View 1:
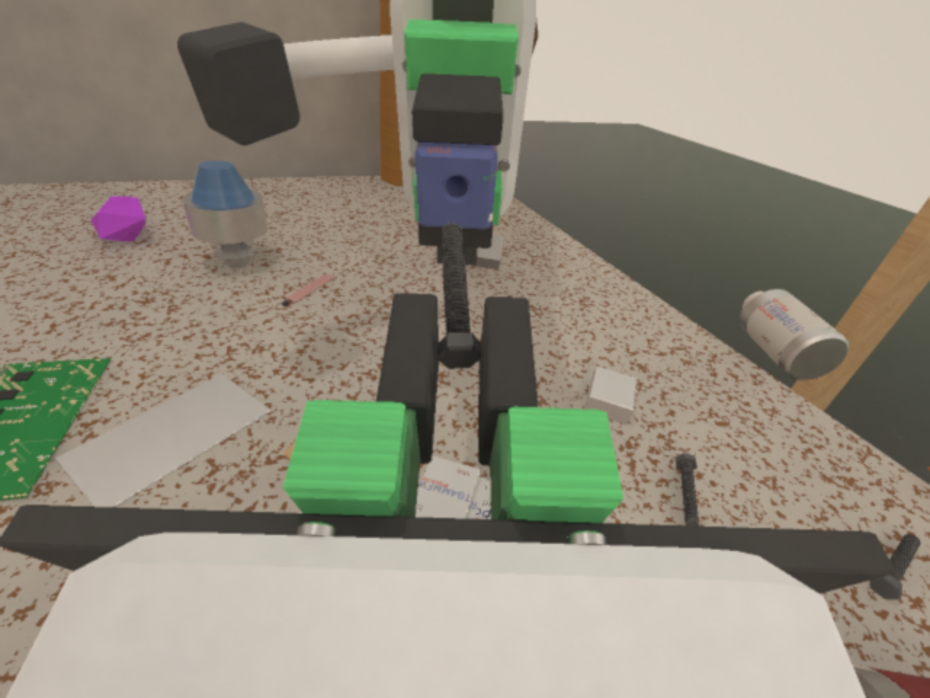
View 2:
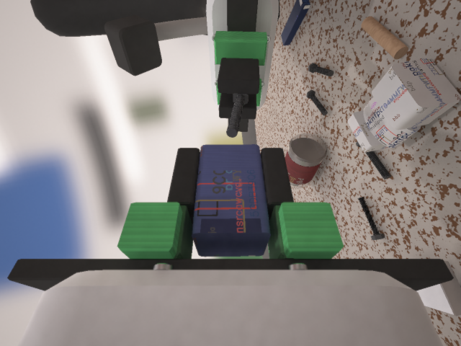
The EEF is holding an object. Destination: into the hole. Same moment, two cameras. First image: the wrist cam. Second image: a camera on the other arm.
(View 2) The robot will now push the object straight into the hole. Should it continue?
Not yet. Tilt the object's back end 9 degrees to the left and 5 degrees toward the viewer, pivoting on its tip. Shift the object 2.6 mm to the left and 0.7 mm away from the viewer. Then slide it straight in.
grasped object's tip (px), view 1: [451, 230]
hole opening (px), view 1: [456, 188]
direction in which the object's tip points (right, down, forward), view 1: [-0.06, -0.85, 0.53]
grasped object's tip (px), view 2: [231, 133]
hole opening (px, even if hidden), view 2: [226, 159]
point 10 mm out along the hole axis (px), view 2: [226, 144]
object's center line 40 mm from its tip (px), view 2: [241, 95]
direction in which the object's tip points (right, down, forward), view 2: [-0.15, 0.72, -0.68]
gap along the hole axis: 17.5 mm
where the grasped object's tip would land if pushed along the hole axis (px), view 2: [232, 158]
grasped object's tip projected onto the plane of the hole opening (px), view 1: [453, 197]
